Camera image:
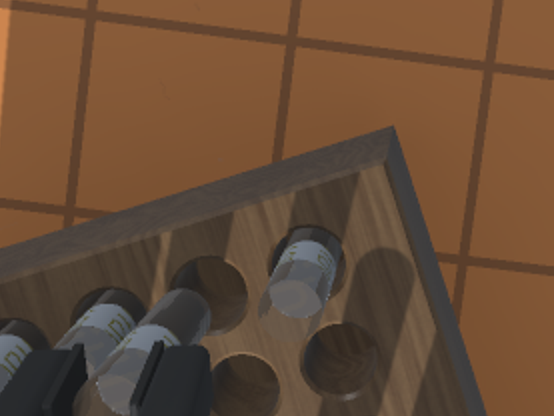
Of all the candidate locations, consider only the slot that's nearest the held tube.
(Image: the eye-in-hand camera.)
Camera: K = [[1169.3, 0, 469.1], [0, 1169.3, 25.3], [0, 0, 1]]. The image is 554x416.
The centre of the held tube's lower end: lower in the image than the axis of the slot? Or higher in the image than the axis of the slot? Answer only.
Lower
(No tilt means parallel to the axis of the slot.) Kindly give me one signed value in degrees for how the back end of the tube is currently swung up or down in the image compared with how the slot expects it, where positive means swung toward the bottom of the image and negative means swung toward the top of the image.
-3°
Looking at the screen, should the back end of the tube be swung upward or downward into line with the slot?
downward
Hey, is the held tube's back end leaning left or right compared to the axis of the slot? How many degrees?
0°
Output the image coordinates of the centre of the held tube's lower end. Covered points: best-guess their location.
(183, 315)
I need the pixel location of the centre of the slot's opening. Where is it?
(209, 296)
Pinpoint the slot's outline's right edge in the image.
(247, 295)
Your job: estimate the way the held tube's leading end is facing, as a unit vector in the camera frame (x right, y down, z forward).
[-0.02, -0.03, 1.00]
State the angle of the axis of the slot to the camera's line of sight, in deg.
20°
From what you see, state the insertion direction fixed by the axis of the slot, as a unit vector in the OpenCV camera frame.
[-0.03, -0.08, 1.00]
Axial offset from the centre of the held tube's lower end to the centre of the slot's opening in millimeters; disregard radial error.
1.6 mm
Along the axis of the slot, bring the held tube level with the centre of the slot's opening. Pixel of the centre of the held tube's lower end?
(186, 311)
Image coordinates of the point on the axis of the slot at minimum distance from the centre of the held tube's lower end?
(207, 299)
